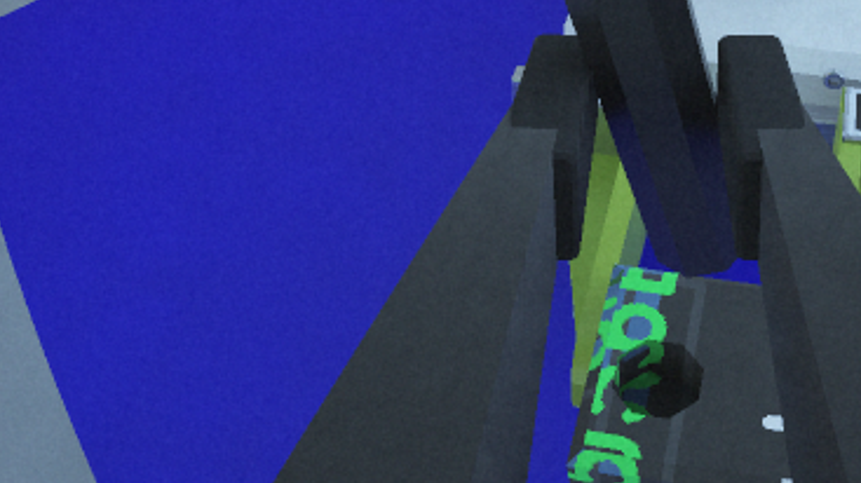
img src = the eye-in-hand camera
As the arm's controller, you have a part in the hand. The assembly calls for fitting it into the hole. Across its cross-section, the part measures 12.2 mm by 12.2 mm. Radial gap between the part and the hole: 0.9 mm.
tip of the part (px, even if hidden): (703, 241)
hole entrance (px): (657, 378)
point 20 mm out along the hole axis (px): (657, 316)
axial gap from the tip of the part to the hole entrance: 43.5 mm
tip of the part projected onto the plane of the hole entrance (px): (695, 391)
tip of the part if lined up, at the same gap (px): (657, 225)
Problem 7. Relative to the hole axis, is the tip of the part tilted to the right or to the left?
right
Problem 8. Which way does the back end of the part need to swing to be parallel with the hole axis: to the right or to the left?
right
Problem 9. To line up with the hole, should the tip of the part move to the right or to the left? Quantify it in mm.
left, 6.0 mm
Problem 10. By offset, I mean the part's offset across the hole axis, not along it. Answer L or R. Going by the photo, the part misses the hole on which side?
R
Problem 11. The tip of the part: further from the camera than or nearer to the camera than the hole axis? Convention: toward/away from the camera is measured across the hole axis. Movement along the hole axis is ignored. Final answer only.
nearer
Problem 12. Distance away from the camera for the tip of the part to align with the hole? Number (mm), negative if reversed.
2.3
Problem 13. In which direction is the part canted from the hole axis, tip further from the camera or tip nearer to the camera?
nearer
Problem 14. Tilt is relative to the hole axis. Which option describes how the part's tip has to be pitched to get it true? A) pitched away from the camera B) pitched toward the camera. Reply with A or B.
A
